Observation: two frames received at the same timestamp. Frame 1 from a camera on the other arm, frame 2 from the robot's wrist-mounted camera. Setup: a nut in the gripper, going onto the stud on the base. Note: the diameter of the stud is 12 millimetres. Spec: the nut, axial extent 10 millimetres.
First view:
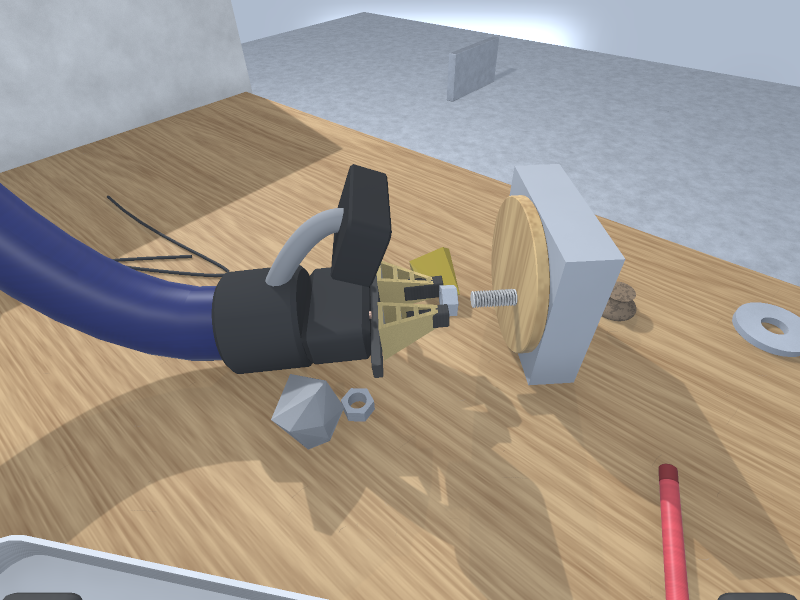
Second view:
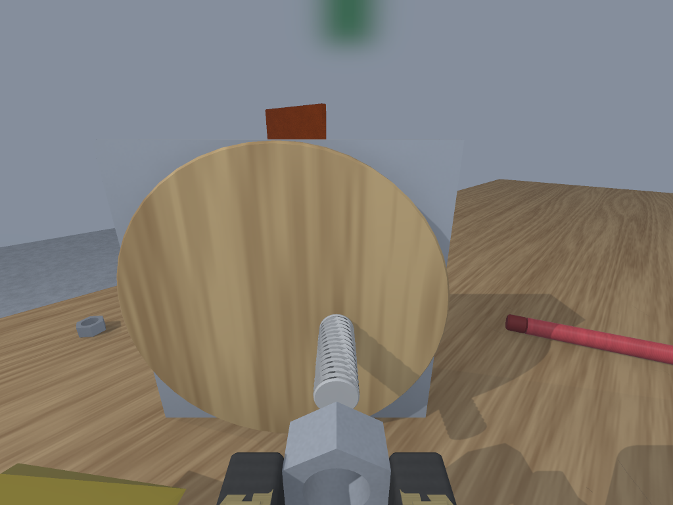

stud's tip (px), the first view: (472, 299)
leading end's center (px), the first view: (455, 300)
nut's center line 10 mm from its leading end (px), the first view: (441, 300)
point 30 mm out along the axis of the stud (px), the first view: (428, 301)
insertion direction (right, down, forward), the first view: [1.00, -0.05, 0.03]
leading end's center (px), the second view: (336, 440)
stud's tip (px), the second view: (336, 398)
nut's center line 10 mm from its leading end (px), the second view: (336, 490)
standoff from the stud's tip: 11.3 mm
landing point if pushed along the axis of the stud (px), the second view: (336, 397)
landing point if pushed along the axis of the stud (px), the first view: (472, 299)
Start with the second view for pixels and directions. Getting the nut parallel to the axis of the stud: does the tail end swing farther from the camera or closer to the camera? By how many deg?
0°
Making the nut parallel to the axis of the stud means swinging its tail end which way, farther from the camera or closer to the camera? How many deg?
0°
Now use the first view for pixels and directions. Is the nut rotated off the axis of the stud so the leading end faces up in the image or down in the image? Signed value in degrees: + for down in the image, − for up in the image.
0
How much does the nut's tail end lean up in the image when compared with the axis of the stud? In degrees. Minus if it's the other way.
0
